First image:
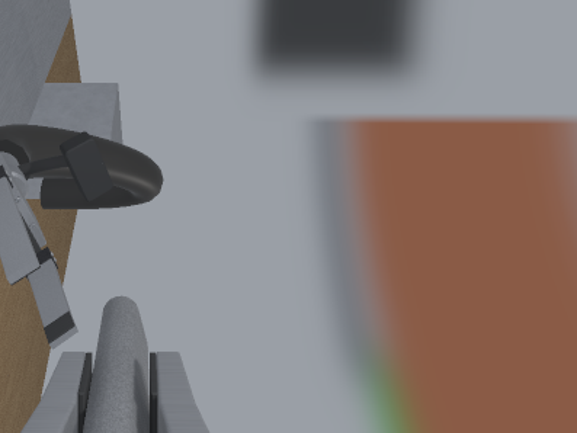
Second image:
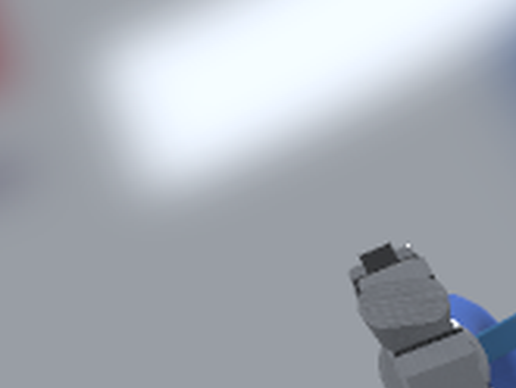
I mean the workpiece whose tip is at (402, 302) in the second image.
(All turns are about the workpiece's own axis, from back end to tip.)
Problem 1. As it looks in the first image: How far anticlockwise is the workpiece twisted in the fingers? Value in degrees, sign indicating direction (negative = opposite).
+15
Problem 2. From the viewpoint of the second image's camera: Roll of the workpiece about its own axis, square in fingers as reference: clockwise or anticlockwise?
Clockwise
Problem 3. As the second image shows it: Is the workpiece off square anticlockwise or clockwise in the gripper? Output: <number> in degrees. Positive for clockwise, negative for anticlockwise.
+15
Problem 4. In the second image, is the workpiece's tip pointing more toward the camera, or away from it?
Toward
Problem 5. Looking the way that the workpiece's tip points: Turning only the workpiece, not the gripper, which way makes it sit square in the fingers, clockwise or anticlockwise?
Clockwise
